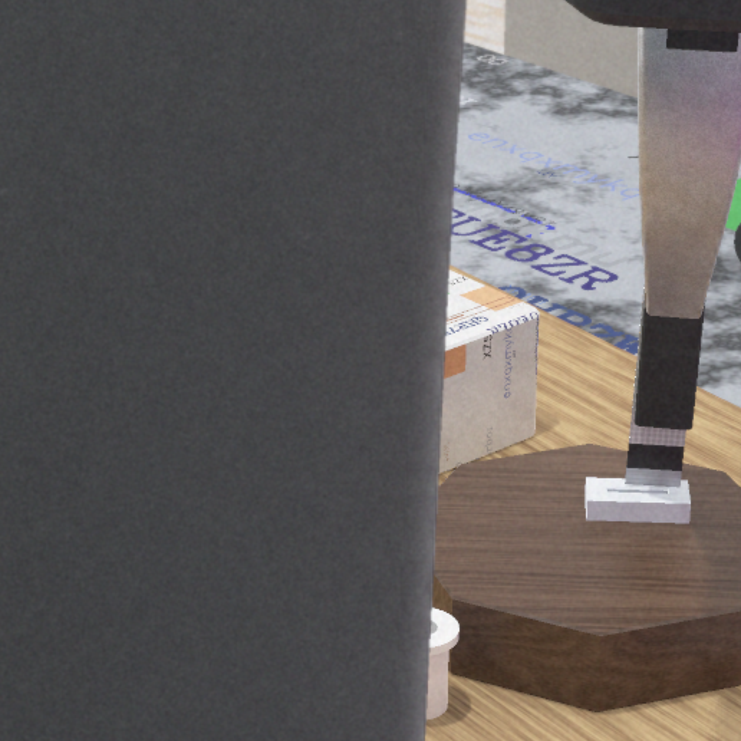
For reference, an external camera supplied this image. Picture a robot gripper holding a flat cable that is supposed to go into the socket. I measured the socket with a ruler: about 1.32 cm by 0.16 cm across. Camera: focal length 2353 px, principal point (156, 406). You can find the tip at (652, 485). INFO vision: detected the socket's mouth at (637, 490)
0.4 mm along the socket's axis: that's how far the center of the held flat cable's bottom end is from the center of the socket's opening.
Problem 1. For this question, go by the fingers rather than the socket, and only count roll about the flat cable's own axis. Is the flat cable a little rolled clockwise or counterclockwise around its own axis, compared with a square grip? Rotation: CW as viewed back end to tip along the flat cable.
counterclockwise
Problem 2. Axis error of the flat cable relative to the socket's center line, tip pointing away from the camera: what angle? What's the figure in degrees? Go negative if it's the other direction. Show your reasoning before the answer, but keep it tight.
Tip at (652, 485)
10 mm back along its center line: (656, 444)
If it were straight, that would be at (654, 445)
The difference has a component of 1.0 px away from the camera
At about 2.03 px/mm, that's 1.0 / 2.03 = 0.5 mm
Its back end leans asin(0.5 / 10) = 3° that way, so its tip points towards the camera
Answer: -3
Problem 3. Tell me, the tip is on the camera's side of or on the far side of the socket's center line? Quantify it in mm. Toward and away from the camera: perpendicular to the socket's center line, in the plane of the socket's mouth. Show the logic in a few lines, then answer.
Tip at (652, 485), socket at (637, 490)
Gap along the axis ≈ 0.4 mm
Pushed straight in, it lands at (652, 486)
Its miss has a component of 4.7 px away from the camera
Scale that way ≈ 2.09 px/mm
Offset = 4.7 / 2.09 = 2.2 mm
Answer: far side, 2.2 mm
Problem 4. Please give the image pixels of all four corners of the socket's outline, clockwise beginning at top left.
(607, 487), (667, 489), (667, 493), (607, 491)
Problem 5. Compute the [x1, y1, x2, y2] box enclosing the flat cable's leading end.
[624, 482, 680, 487]
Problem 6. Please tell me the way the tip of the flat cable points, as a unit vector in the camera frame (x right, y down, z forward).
[-0.01, 0.92, 0.40]
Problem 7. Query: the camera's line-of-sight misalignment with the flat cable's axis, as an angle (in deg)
65 deg
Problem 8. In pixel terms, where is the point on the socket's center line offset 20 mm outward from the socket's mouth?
(642, 410)
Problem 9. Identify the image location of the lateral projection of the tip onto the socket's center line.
(637, 488)
